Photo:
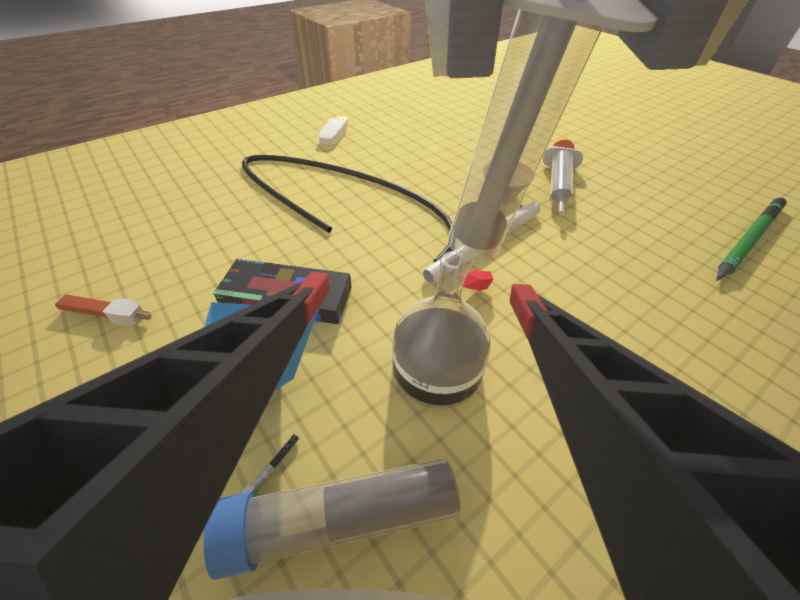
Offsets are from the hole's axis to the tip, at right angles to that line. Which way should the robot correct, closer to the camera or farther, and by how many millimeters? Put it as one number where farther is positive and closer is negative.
+15 mm
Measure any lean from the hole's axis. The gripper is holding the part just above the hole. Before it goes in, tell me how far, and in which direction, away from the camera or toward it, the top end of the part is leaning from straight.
3.6 degrees, toward the camera
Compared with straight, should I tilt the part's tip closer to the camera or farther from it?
Closer to the camera.
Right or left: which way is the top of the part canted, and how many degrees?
Right, 7.4 degrees
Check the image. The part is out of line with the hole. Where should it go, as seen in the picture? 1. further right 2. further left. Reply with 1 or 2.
2
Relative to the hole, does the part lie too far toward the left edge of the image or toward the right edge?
It lies too far toward the right edge.
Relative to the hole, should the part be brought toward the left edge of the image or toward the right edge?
It should be brought toward the left edge.
